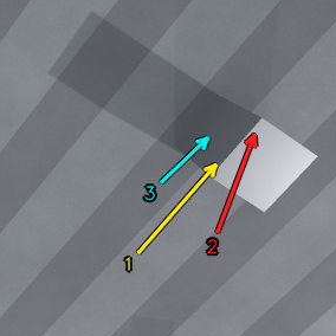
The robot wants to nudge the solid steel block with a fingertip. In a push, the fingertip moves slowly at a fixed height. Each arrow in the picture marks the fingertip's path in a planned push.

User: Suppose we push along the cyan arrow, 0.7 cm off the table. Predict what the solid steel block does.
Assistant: It slides, and turns clockwise by about 40° (seen from above).
